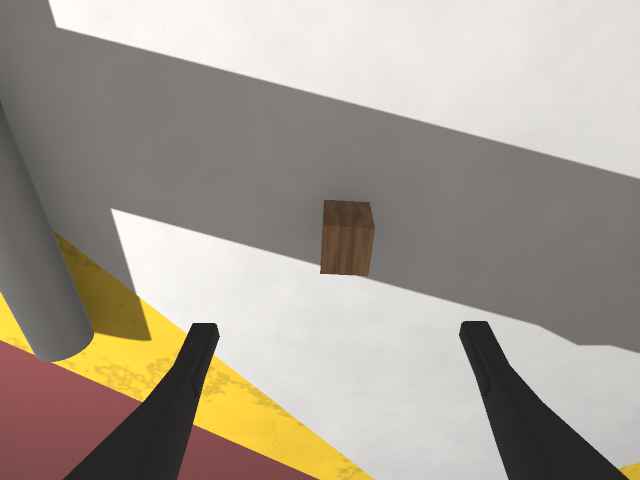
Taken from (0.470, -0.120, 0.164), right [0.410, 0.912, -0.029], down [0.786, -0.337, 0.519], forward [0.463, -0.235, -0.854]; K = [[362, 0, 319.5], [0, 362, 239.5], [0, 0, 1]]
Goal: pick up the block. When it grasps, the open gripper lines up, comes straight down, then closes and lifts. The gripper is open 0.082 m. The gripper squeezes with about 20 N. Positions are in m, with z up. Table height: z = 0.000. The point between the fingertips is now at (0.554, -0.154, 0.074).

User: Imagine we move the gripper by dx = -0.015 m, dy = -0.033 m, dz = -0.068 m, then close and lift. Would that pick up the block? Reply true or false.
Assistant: false

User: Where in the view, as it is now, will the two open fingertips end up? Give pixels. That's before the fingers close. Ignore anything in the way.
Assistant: (184, 230) and (345, 227)

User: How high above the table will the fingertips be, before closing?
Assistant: 0.006 m

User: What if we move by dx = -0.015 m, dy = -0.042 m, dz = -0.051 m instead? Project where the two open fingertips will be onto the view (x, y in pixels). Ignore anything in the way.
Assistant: (156, 255) and (328, 252)

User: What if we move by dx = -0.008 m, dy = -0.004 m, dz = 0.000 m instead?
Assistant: (195, 317) and (441, 316)
